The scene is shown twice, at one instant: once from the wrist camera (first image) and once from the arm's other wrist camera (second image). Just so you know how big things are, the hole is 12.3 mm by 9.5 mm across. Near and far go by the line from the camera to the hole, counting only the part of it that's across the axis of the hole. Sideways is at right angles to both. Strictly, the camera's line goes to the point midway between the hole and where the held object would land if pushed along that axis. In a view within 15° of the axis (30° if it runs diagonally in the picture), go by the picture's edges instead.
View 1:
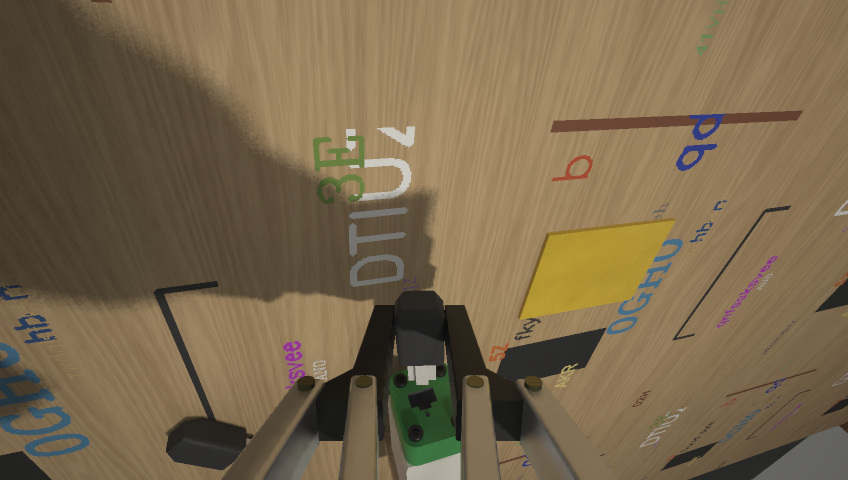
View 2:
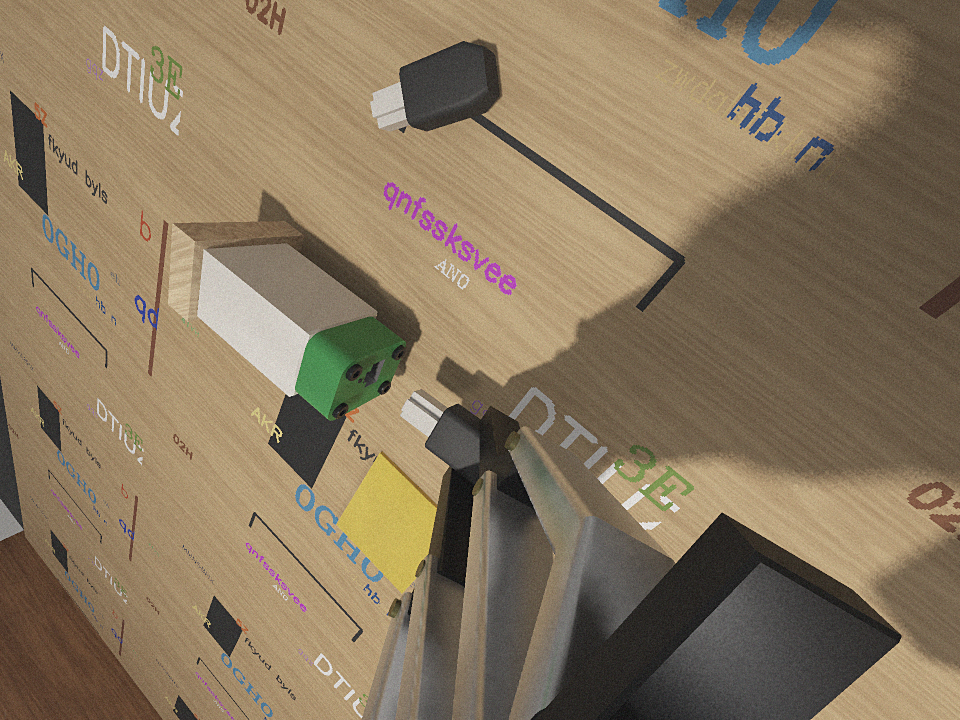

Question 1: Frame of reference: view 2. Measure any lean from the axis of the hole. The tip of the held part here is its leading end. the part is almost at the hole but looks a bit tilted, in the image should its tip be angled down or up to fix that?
its tip should be angled up.
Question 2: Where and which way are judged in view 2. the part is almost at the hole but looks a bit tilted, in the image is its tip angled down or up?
its tip is angled down.
